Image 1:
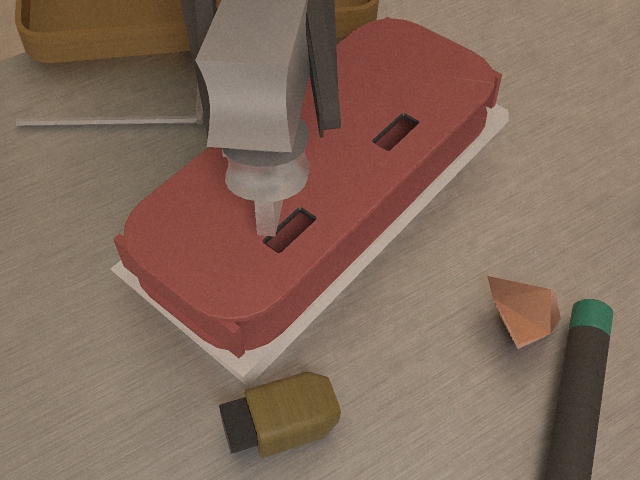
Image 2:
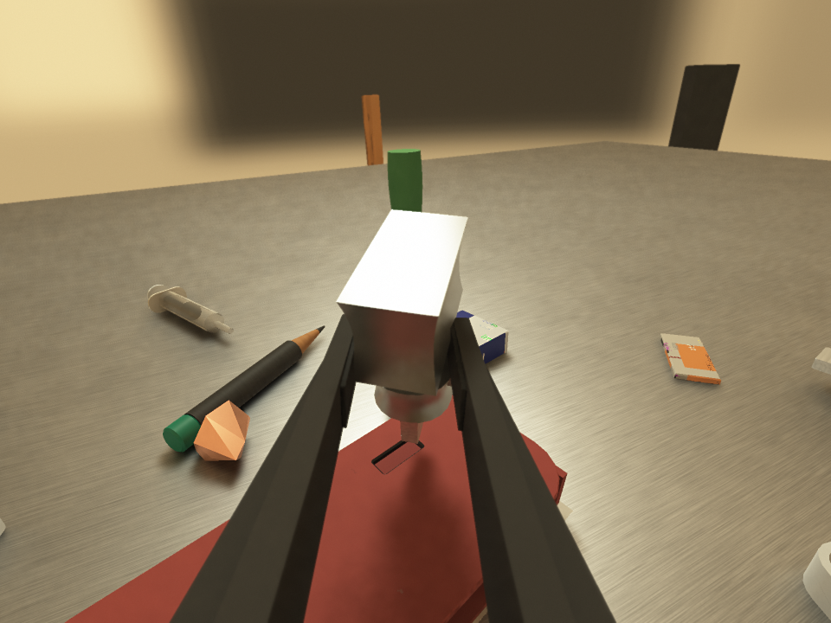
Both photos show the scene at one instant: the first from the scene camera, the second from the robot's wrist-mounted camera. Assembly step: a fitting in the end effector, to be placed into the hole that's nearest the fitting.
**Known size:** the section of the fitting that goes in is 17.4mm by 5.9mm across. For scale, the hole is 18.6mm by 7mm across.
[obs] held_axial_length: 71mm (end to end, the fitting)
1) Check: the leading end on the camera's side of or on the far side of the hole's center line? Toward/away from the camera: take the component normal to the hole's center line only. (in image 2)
far side

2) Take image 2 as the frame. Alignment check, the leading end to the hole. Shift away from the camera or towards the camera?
towards
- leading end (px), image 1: (270, 218)
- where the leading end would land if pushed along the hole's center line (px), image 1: (273, 240)
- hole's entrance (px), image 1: (289, 229)

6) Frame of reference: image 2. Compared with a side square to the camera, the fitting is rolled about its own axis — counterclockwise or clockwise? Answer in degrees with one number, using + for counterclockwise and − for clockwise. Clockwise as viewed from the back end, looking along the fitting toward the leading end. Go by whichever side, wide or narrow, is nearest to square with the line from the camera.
-15

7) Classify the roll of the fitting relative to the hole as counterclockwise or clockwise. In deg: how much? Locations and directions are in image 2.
34° counterclockwise
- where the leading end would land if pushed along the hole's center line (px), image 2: (414, 446)
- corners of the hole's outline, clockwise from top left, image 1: (263, 241), (299, 208), (315, 218), (279, 252)

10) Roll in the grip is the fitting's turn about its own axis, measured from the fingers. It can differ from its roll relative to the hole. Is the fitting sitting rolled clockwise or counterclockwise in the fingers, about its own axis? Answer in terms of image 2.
clockwise
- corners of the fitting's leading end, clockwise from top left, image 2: (413, 403), (427, 405), (417, 443), (402, 440)
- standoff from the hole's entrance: 12 mm
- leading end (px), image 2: (415, 422)
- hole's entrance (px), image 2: (398, 453)
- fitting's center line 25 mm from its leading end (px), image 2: (414, 376)
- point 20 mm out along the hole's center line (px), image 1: (286, 191)
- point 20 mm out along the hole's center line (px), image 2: (398, 412)
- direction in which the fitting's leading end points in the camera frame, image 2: [0.02, 0.77, 0.64]

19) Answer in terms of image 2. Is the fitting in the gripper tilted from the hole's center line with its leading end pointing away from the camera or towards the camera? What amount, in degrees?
10° away

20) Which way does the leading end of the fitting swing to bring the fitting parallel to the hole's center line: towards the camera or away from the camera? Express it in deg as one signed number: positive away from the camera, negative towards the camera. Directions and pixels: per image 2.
-10

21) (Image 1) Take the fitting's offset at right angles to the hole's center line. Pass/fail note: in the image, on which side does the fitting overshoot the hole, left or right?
Left

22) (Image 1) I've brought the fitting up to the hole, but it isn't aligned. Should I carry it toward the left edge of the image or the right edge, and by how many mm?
The right edge, 6 mm
